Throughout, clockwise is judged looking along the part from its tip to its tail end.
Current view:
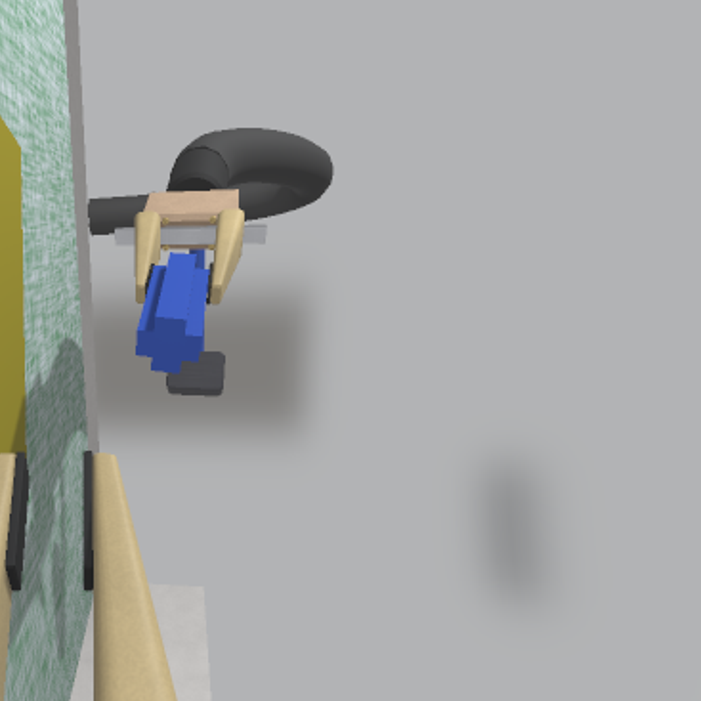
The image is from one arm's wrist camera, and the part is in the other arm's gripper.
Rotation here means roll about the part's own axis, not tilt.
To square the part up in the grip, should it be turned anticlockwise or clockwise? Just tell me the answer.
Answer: anticlockwise
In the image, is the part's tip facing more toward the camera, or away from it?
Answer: toward
